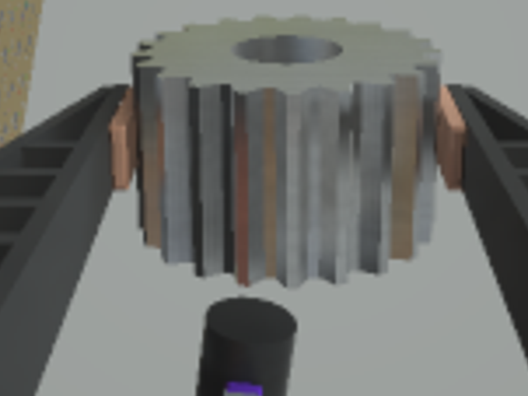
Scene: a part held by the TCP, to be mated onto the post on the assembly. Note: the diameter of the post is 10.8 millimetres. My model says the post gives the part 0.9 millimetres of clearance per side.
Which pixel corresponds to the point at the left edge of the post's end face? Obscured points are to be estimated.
[205, 313]
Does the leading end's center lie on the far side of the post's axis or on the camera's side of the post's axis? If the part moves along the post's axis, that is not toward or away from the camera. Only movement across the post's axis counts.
Far side
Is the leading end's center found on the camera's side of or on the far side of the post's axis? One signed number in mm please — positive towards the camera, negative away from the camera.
-4.9
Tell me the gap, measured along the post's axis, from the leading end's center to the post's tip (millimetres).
10.8 mm
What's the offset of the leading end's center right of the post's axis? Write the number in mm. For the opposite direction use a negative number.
2.4
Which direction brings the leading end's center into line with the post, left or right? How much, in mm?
Left, 2.4 mm
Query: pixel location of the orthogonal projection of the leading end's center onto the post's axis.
[263, 234]
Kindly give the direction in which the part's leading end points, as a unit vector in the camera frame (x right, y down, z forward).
[0.00, 0.96, 0.30]
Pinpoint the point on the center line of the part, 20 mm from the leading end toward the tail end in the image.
[286, 54]
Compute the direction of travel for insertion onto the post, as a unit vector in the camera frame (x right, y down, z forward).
[-0.13, 0.95, 0.29]
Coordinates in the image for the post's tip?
[251, 319]
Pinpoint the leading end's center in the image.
[286, 220]
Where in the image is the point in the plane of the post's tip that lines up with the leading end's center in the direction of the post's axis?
[274, 302]
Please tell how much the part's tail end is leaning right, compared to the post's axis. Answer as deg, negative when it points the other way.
-8
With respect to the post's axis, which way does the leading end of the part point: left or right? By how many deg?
Right, 8°
